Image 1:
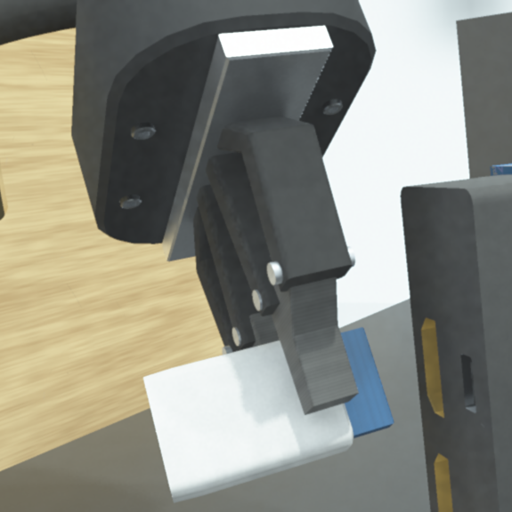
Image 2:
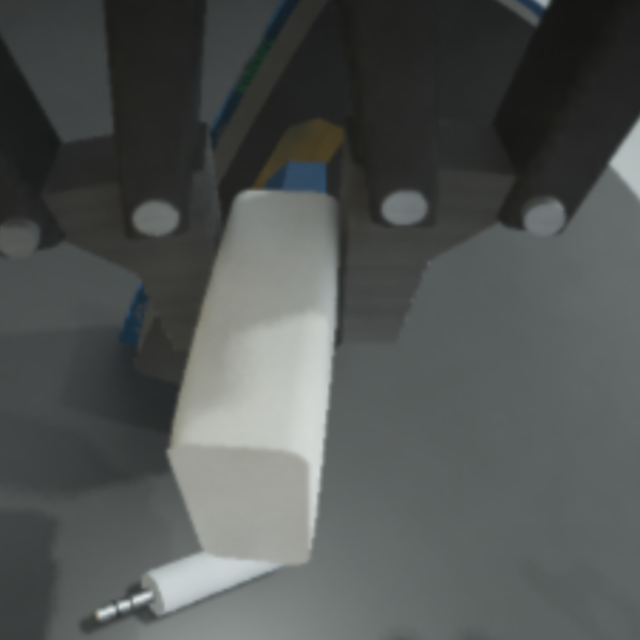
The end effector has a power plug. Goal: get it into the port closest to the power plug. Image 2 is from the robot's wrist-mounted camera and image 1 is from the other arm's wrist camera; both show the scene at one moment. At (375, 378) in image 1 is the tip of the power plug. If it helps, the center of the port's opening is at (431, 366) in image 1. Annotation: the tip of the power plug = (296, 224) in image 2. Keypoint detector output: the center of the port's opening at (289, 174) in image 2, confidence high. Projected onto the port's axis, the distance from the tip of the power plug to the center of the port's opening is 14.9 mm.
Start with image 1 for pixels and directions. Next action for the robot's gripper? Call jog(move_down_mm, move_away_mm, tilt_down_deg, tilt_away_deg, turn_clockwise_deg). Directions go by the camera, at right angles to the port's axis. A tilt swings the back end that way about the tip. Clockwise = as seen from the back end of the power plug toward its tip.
jog(0.0, 1.2, -4, -5, 28)
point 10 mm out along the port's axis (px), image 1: (393, 374)
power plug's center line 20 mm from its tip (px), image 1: (291, 402)
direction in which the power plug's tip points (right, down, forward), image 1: [0.91, -0.22, 0.34]
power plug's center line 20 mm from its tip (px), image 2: (280, 315)
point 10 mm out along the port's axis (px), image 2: (288, 205)
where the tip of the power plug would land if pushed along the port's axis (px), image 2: (296, 175)
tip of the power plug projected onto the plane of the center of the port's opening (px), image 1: (433, 365)
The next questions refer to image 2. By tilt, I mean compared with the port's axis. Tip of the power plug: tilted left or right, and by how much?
Right by 6°
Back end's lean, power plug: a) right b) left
b
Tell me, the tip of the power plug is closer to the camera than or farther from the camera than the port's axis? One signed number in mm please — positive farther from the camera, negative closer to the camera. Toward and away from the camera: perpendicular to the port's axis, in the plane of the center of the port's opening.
0
